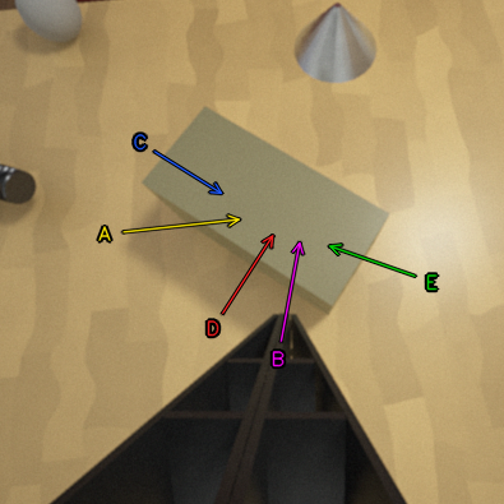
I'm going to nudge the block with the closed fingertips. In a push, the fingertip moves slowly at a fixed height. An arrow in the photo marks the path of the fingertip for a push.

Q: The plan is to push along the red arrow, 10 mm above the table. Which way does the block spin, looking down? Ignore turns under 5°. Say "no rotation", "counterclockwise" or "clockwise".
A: no rotation
